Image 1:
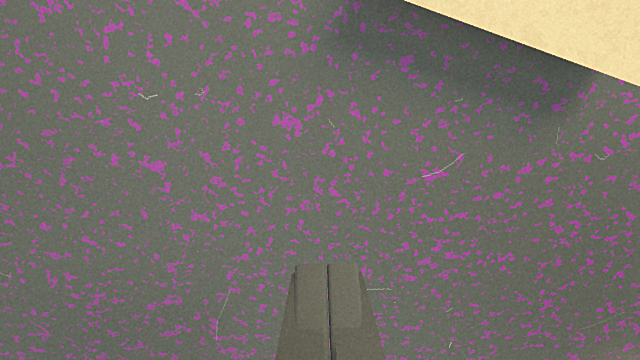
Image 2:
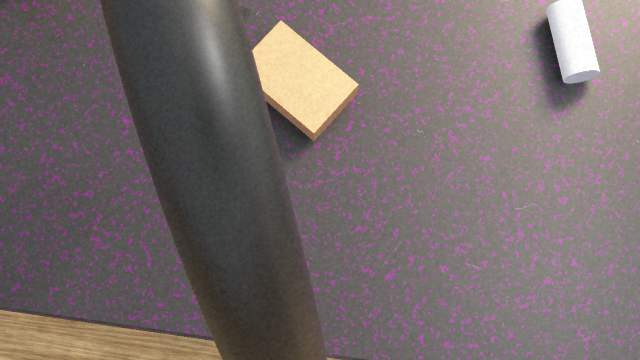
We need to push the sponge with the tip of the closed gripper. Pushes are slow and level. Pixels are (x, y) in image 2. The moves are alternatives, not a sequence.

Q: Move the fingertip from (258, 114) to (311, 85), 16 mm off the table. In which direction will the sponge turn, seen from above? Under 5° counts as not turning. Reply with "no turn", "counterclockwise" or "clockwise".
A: counterclockwise

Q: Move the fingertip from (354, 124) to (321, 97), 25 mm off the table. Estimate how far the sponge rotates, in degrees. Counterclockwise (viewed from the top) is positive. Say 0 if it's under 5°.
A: 0

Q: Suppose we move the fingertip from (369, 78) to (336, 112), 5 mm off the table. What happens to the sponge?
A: It slides, and turns clockwise by about 25° (seen from above).
